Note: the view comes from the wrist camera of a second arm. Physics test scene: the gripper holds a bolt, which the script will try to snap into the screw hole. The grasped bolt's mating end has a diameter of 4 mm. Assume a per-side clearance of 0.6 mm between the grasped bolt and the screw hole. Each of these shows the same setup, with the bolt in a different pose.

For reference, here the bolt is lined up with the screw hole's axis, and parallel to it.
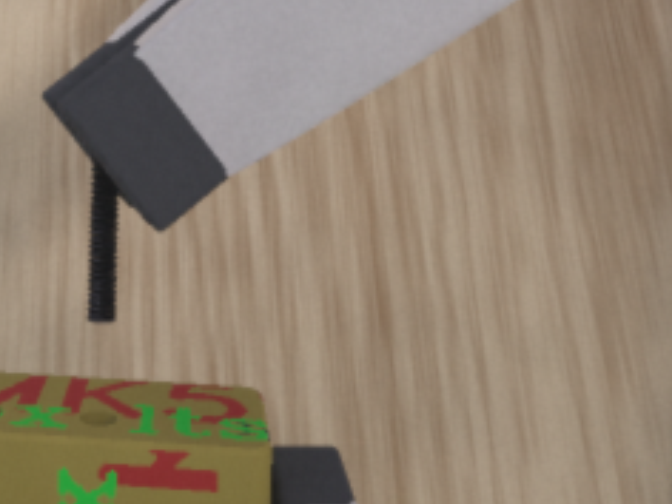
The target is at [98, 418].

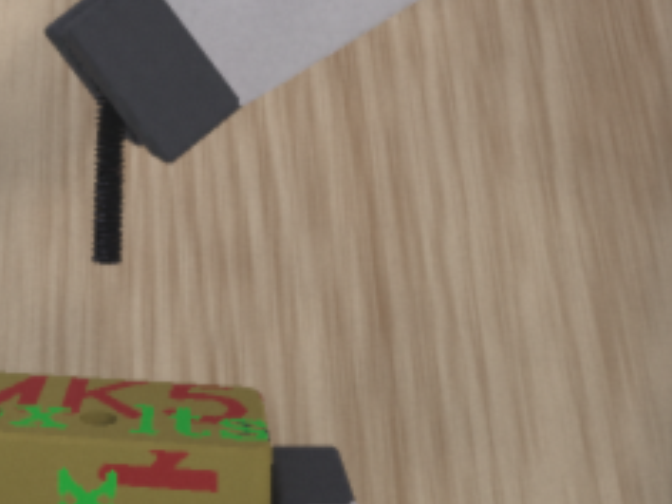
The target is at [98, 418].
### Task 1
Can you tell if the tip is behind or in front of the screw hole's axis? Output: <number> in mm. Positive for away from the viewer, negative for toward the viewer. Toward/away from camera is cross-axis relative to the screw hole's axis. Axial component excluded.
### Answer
-6.5
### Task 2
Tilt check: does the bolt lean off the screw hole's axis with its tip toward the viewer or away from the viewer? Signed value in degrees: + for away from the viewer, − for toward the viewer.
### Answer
0
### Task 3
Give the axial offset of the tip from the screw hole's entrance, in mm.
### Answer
22.0

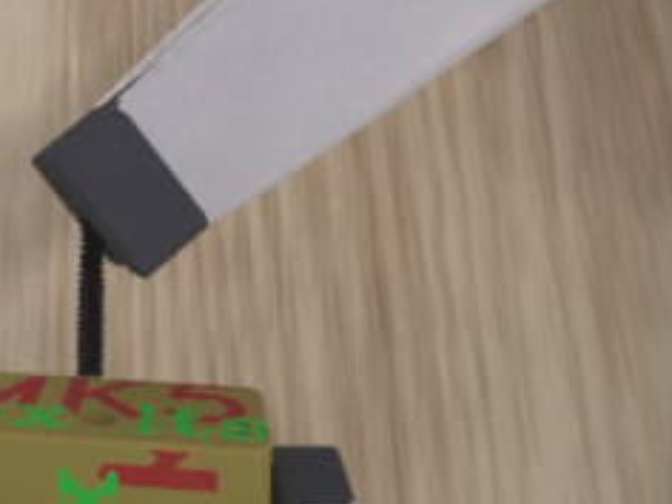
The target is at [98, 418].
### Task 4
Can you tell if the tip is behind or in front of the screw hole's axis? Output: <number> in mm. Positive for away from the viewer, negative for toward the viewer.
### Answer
2.9
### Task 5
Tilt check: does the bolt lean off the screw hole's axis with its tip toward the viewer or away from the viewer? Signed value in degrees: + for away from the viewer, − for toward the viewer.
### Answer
-8
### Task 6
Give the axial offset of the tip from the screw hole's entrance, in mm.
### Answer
4.7

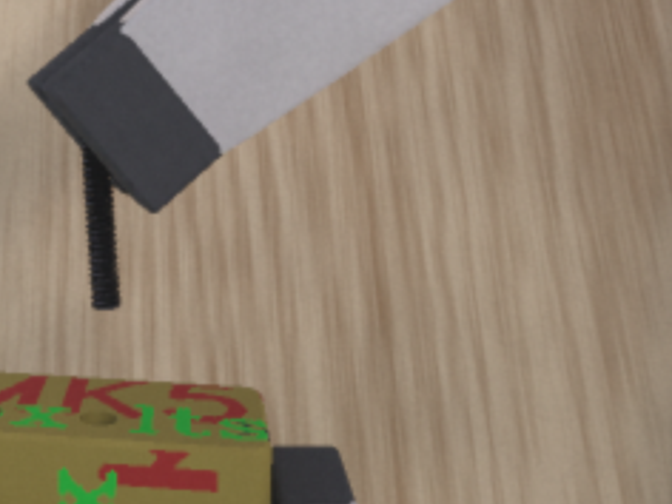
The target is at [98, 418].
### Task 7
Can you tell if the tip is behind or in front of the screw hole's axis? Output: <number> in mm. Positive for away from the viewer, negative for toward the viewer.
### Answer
-3.6
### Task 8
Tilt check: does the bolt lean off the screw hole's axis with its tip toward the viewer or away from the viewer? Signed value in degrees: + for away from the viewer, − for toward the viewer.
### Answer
2
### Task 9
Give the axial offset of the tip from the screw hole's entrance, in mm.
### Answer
15.6

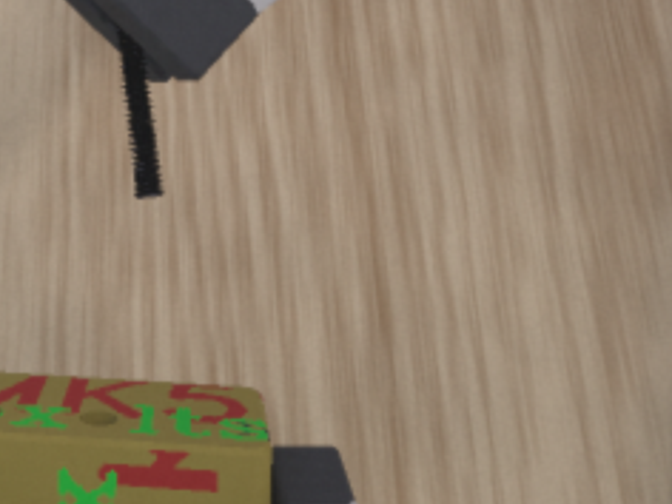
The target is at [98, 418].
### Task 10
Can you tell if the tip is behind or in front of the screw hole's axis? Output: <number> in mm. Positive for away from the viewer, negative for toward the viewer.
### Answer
-5.8
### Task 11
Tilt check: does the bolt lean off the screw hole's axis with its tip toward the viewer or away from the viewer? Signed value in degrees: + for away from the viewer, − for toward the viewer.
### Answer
-2
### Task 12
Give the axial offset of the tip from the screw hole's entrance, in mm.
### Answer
30.2

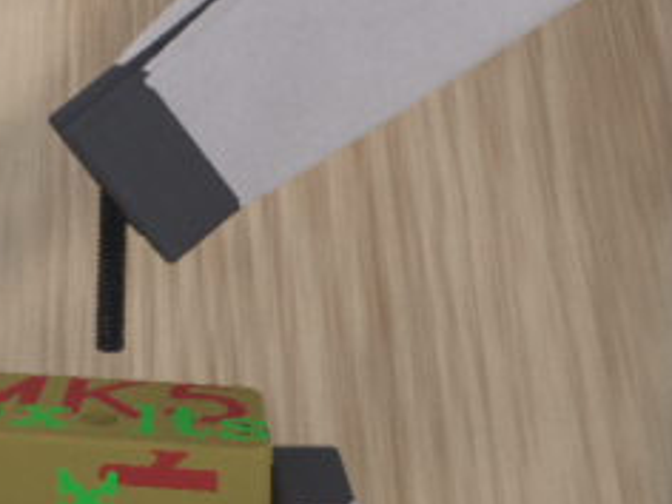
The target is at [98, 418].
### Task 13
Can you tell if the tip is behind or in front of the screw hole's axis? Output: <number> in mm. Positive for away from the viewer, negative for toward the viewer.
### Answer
-2.6
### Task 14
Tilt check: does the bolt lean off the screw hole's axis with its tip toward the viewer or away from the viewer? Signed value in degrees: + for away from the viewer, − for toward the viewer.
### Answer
2
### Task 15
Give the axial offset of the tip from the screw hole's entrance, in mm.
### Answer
10.0

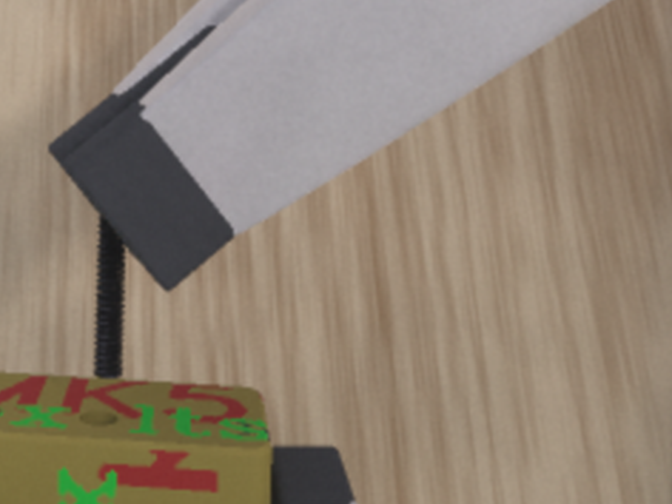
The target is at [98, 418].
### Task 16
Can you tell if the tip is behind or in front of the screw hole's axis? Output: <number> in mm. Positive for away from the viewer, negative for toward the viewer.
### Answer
0.5
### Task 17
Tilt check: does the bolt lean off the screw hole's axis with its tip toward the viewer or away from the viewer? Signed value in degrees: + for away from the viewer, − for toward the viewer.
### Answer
0
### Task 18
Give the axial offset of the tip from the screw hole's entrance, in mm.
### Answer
5.6

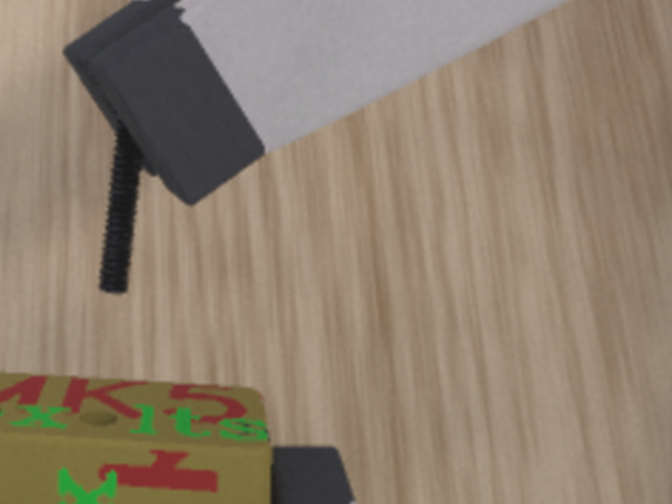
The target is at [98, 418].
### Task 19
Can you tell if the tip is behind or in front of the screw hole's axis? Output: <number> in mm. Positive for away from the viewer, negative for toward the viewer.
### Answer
-6.0
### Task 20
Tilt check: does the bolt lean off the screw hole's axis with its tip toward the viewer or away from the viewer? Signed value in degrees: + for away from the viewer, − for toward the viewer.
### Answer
3
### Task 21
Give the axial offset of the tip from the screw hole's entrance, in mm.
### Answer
18.4
